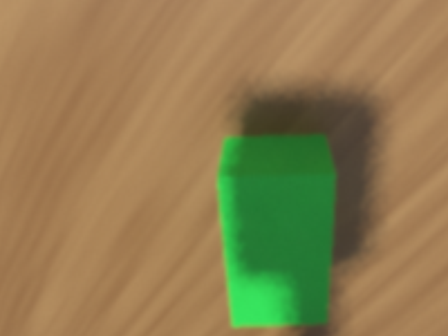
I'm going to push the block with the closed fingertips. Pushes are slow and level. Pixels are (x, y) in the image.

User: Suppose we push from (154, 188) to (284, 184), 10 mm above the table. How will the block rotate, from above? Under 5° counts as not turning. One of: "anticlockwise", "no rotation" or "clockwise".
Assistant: clockwise
